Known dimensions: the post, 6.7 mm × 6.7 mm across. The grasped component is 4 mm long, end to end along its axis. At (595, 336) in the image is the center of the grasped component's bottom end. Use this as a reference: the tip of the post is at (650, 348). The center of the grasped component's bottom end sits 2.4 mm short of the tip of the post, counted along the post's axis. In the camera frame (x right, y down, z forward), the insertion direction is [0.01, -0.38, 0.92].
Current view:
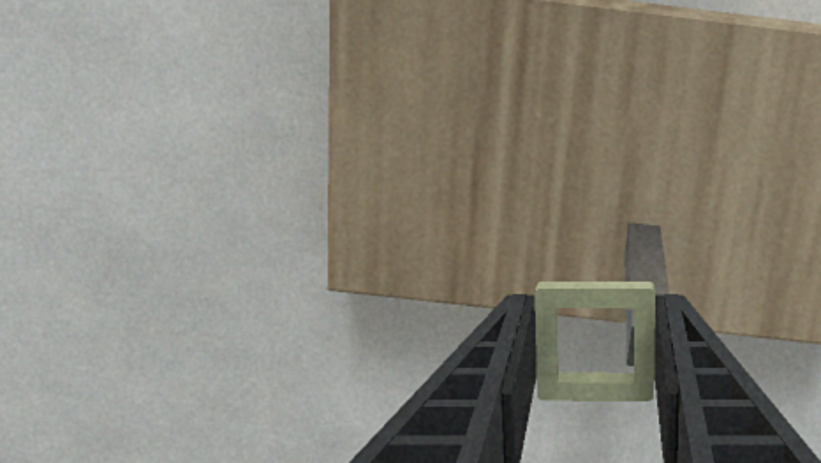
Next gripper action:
Tilt the grasped component's back end 3° further from the camera, pivoting on its leading end. Twist it 7° clockwise, as seen from its back end. Move the grasped component 8.5 mm to the right and 3.0 mm further from the camera. Then guide it straight on.
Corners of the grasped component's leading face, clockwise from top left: (536, 280), (654, 281), (653, 390), (539, 390)
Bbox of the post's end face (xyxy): [626, 326, 674, 369]
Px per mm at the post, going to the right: 6.3
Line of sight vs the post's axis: 23°
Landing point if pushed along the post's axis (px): (596, 331)
